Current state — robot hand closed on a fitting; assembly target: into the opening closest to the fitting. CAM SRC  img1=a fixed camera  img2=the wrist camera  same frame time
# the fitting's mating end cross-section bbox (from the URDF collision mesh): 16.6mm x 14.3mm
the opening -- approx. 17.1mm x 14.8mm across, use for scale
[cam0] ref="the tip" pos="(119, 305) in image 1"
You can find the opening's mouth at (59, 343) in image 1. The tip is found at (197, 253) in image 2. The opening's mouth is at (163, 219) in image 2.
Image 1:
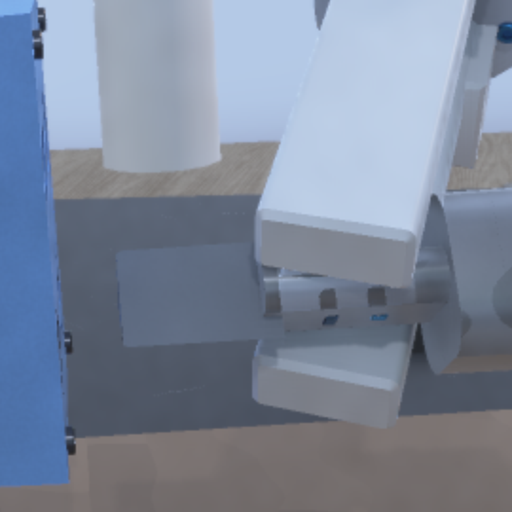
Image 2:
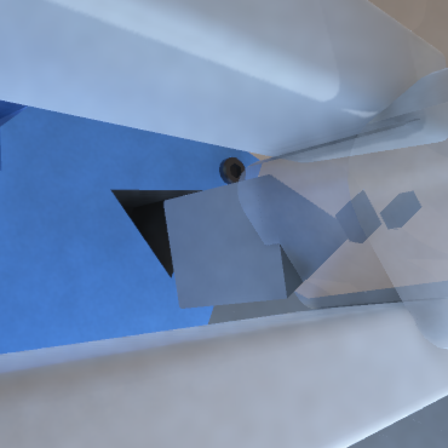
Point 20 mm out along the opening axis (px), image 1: (176, 335)
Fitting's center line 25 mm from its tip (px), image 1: (270, 295)
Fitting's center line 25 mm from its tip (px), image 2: (301, 235)
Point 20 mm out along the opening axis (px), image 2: (236, 203)
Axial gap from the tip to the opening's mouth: 10.7 mm
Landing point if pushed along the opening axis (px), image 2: (159, 259)
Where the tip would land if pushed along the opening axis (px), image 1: (56, 309)
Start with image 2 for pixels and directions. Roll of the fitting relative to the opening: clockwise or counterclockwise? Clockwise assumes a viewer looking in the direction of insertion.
Clockwise
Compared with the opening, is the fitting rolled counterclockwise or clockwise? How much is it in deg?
Clockwise, 29.1°
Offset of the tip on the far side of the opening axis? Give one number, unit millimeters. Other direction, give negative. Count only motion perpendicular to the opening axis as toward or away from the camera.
-2.4
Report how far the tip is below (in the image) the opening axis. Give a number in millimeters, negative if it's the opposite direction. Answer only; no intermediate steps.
6.3
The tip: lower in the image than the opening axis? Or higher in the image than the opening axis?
Lower
